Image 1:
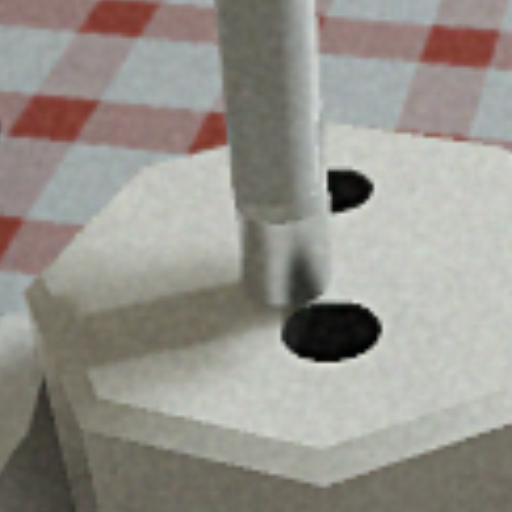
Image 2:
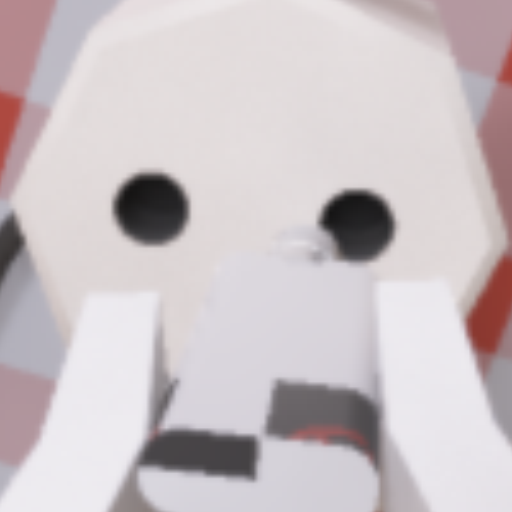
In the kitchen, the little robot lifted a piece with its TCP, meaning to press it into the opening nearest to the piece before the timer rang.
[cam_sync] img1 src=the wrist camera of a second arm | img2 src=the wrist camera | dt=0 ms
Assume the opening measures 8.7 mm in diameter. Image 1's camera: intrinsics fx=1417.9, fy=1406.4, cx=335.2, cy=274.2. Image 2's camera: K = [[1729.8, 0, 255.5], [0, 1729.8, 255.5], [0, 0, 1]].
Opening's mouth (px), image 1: x=331, y=330
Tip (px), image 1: x=287, y=281
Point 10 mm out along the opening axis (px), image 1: x=324, y=241
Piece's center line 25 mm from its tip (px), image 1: x=270, y=39
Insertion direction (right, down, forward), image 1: [0.06, 0.81, 0.58]
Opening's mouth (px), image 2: x=356, y=226
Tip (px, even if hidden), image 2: x=304, y=258
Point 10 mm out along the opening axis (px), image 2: x=356, y=248
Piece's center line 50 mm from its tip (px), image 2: x=276, y=391
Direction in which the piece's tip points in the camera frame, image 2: [0.08, -0.24, 0.97]
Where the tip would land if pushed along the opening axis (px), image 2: x=304, y=254
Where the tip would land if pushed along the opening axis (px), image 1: x=288, y=295
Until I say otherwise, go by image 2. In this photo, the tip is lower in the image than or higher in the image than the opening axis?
Lower
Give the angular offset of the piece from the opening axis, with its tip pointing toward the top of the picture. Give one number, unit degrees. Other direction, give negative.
-1.3
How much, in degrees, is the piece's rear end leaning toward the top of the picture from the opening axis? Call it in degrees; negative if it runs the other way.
1.3
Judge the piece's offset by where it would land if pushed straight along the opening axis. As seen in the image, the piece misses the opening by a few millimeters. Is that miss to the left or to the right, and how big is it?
To the left, 6.1 mm
